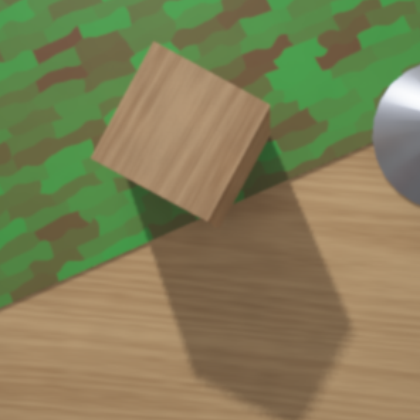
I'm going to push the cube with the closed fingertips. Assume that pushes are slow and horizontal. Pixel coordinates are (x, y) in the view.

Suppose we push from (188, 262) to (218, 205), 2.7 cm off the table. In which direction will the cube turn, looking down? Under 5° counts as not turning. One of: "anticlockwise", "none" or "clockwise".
anticlockwise

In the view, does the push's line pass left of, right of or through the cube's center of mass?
Right of it

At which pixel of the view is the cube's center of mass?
(190, 145)
